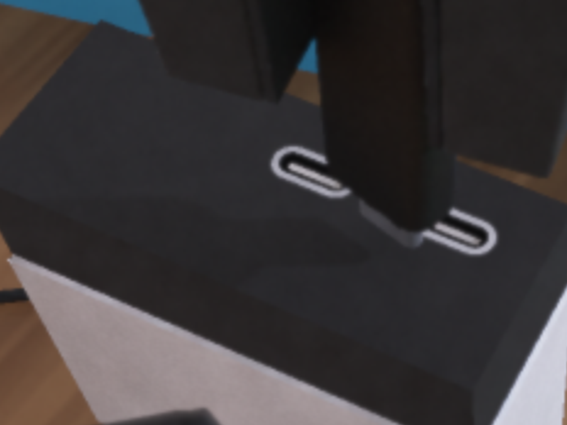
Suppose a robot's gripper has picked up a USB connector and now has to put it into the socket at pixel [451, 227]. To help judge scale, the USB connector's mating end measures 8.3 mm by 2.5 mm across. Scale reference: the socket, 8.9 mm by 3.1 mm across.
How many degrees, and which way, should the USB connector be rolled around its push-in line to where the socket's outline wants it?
14° counterclockwise.
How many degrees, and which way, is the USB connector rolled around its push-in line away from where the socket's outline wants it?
14° clockwise.
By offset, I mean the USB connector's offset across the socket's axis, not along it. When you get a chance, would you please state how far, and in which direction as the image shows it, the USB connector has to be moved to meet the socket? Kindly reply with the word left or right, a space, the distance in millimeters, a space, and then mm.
right 6.6 mm
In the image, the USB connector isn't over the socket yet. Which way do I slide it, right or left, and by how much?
Right, 6.6 mm
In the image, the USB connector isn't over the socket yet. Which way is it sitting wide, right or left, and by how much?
Left, 6.6 mm
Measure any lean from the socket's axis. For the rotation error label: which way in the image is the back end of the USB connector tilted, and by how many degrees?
Right, 3°
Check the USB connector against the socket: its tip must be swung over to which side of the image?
Right
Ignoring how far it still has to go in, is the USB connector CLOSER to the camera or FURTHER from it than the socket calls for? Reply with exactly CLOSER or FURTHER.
CLOSER
